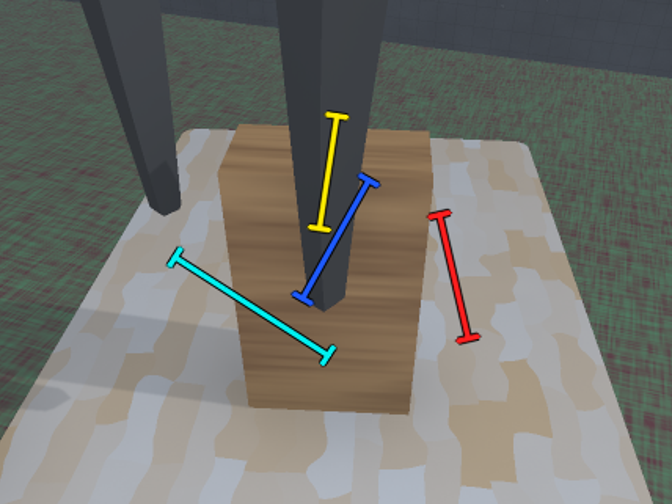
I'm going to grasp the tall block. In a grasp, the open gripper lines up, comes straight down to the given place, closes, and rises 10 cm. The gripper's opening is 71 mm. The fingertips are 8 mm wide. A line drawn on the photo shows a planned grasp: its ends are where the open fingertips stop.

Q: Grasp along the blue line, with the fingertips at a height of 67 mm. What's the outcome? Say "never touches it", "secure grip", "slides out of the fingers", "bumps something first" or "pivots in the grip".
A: secure grip
